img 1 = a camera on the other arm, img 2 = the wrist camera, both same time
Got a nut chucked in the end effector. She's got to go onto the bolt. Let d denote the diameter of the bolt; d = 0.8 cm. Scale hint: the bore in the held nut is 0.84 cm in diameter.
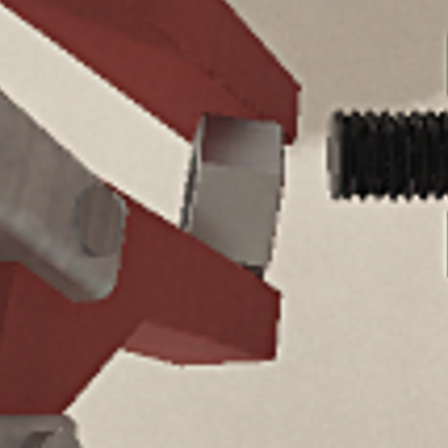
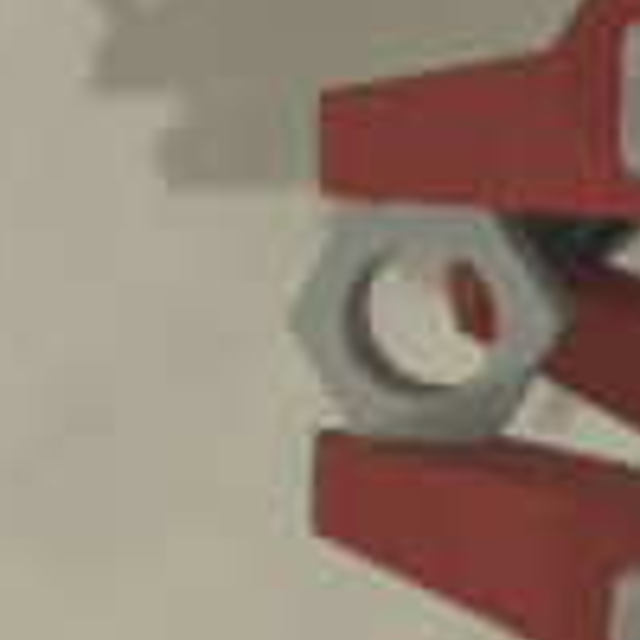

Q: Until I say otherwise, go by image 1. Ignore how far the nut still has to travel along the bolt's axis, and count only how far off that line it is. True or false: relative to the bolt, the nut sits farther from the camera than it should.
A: True
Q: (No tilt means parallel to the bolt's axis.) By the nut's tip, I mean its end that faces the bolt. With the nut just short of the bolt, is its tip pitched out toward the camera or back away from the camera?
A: Back away from the camera
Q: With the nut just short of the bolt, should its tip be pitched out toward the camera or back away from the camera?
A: Out toward the camera
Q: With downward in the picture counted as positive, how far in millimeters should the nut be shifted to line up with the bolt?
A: -4.6 mm
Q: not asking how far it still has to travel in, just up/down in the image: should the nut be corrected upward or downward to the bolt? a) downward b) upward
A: b
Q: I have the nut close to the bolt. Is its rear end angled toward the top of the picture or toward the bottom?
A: Top
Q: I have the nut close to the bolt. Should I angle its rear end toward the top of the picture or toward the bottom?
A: Bottom
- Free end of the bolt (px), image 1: (332, 155)
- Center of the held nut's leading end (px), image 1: (268, 211)
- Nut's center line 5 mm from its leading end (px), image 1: (209, 202)
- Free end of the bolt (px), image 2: (513, 231)
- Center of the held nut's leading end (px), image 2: (440, 310)
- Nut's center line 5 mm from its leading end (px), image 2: (424, 318)
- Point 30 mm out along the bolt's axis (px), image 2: (344, 344)
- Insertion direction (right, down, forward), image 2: [0.46, -0.13, 0.88]
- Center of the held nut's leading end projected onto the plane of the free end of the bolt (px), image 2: (466, 292)
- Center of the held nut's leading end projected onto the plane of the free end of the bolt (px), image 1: (331, 210)
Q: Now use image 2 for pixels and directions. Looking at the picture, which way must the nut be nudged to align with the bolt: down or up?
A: Up
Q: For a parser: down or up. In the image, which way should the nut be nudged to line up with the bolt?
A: up
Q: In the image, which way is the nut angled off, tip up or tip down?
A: Tip down
